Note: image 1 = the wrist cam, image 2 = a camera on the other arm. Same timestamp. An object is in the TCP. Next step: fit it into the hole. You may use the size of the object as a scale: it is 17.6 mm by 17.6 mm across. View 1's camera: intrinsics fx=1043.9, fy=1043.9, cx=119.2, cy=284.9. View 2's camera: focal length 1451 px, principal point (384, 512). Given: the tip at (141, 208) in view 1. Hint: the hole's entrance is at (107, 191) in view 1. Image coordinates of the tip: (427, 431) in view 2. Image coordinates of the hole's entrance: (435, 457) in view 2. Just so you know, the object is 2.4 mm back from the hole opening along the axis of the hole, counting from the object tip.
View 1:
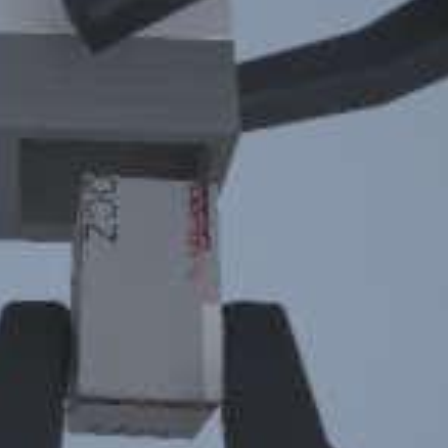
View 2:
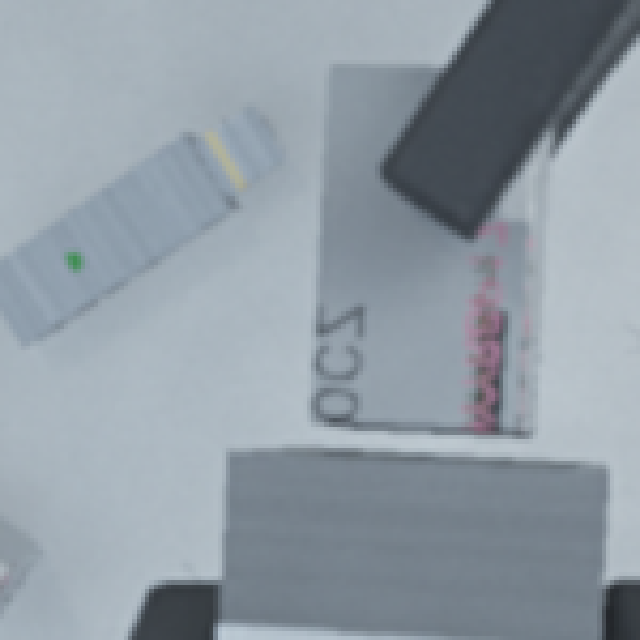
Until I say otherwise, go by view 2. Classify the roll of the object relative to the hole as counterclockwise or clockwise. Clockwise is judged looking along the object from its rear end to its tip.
clockwise
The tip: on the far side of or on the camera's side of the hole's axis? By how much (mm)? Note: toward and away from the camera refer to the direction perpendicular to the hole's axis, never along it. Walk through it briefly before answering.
View 2: tip at (427, 431), hole at (435, 457)
View 1: tip at (141, 208), hole at (107, 191)
Let g be the gap along the axis, d the offset away from view 2's camera, and s the offset to the right in view 2
s ≈ -0.8 mm
In view 2 it looks 2.2 mm out along the axis: 1.0 g + 0.03 d = 2.2
In view 1 it looks 4.8 mm across the axis (right is positive): -1.0 d - 0.02 s = 4.8
Solving: g = 2.3 mm, d = -4.8 mm
Final answer: camera's side, 4.8 mm
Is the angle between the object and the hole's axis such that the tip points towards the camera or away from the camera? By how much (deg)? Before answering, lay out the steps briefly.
If it were straight, the object would be seen about 89° from end-on
It's seen about 91° from end-on
Its rear end leans 91 - 89 = 2° away from the camera, so its tip points towards the camera
Final answer: towards, 2°
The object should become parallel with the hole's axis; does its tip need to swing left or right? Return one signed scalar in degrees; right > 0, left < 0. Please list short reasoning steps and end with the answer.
Tip at (427, 431)
10 mm back along its center line: (434, 319)
If it were straight, that would be at (434, 319)
The difference has a component of 0.1 px right
At about 11.24 px/mm, that's 0.1 / 11.24 = 0.0 mm
Its rear end leans asin(0.0 / 10) = 0° that way
Final answer: 0
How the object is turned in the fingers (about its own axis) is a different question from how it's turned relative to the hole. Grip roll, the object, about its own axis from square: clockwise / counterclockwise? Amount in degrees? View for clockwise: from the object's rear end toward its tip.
clockwise, 9°
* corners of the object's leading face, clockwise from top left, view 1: (85, 171), (217, 182), (191, 241), (72, 232)
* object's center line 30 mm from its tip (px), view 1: (140, 417)
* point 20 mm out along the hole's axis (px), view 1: (109, 325)
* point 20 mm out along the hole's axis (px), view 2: (447, 239)
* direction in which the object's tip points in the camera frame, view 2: [-0.05, 1.00, 0.03]
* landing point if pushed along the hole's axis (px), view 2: (426, 458)
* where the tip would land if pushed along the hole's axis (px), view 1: (141, 193)
